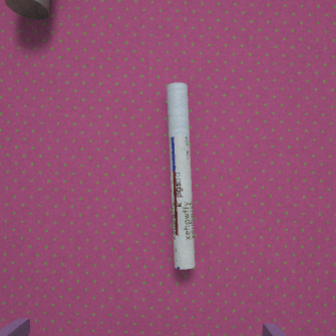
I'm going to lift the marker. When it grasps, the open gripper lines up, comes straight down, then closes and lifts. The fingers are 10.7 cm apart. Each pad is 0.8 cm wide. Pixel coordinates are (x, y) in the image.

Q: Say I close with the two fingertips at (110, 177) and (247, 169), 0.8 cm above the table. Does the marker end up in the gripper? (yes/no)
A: yes
